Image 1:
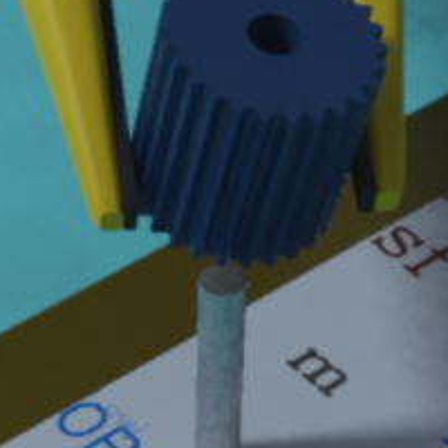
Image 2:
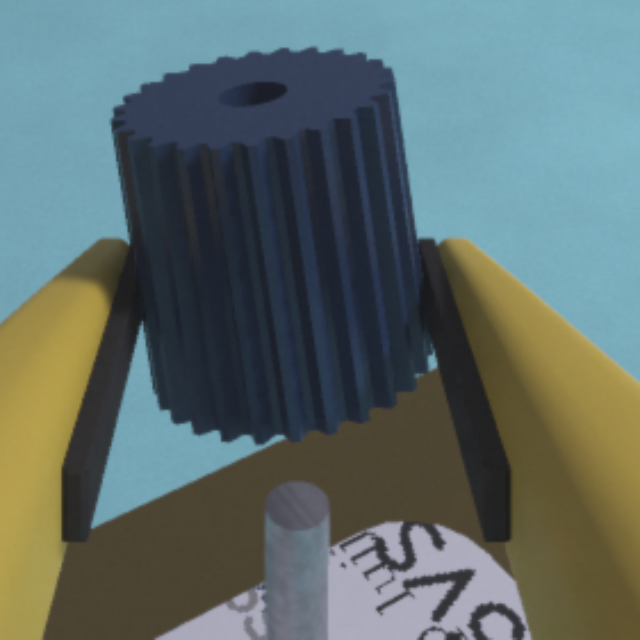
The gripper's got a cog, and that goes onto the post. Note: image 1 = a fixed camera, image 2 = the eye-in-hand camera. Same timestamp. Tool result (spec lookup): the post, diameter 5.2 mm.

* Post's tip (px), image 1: (222, 279)
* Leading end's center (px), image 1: (230, 184)
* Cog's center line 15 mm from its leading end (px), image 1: (259, 85)
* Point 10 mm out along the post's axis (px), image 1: (225, 208)
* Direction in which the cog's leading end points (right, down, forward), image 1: [-0.16, 0.59, 0.79]
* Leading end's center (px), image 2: (292, 363)
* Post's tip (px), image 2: (297, 505)
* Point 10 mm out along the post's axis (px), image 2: (297, 404)
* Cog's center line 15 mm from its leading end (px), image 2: (265, 182)
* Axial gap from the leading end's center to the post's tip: 14 mm
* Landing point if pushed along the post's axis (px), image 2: (292, 502)
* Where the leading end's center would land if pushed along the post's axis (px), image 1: (227, 281)
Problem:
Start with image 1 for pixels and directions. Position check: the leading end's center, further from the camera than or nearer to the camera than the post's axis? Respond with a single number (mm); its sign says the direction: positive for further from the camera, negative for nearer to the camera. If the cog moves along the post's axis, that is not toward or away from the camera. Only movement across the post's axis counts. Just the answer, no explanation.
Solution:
0
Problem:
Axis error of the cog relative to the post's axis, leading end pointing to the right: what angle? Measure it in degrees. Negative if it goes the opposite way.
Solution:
-10
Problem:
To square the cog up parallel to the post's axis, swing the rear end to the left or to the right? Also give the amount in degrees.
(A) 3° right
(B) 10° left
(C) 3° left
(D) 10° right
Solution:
B
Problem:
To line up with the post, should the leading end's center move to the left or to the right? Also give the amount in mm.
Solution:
0 mm
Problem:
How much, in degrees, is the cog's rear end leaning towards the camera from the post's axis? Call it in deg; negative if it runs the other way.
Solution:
10
